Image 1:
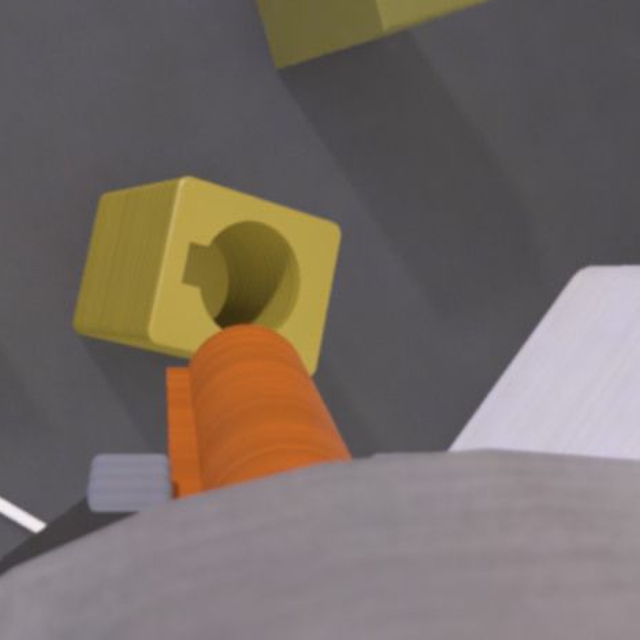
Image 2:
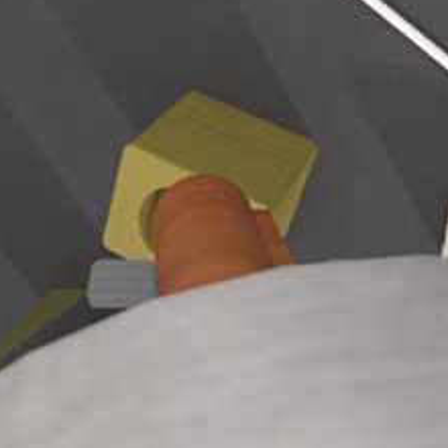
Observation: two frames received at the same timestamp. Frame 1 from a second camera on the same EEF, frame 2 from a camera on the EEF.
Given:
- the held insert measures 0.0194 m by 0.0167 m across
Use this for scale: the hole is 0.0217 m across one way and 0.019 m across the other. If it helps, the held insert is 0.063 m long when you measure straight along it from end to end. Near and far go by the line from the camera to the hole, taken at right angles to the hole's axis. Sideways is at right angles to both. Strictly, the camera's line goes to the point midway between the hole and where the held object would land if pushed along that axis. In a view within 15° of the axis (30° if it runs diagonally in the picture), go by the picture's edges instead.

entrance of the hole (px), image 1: (251, 280)
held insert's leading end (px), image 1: (245, 382)
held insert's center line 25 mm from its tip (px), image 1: (266, 451)
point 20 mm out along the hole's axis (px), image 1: (327, 279)
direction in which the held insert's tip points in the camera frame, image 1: [0.00, -0.20, 0.98]
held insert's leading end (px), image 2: (203, 221)
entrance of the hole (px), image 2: (180, 230)
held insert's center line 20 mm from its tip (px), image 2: (213, 269)
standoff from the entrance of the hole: 16.3 mm
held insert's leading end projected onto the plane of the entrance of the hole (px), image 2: (237, 179)
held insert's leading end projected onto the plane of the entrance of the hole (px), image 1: (189, 372)
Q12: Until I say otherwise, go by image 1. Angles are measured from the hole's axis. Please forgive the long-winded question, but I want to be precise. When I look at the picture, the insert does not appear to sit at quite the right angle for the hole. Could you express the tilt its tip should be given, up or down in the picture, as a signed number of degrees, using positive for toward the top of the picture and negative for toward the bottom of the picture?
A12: -14.5°
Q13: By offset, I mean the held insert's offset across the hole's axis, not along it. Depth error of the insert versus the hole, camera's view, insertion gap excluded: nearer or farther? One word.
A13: nearer
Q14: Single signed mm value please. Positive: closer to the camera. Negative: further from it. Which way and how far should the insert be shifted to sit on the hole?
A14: -9.9
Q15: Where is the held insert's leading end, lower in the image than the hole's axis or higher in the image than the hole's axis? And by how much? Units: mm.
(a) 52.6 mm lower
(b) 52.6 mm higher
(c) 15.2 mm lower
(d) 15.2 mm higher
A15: c
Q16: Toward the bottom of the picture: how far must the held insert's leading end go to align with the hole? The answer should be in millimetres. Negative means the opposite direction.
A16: -15.2
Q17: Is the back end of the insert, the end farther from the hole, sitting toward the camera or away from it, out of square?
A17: Toward the camera
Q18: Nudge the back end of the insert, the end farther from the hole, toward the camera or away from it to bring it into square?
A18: Away from it
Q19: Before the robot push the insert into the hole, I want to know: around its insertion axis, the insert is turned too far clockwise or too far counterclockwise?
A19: Too far counterclockwise
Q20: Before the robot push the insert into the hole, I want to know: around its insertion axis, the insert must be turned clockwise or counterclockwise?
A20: Clockwise
